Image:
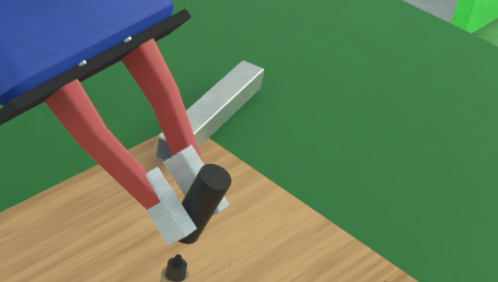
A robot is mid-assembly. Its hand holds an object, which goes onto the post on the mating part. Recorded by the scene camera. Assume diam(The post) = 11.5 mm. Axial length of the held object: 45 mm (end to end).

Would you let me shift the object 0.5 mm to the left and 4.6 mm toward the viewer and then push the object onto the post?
Not yet. Tilt the object's upper end 15° to the left and 6° away from the viewer, pivoting on its leading end. Then make that move, and push it straight on.
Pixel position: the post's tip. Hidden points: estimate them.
(178, 256)
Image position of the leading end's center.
(183, 231)
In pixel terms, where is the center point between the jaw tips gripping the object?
(198, 225)
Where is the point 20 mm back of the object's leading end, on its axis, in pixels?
(197, 207)
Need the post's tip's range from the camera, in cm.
57.0 cm
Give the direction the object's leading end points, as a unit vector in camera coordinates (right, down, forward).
[-0.30, 0.66, 0.69]
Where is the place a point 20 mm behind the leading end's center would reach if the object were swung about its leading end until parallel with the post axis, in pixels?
(188, 202)
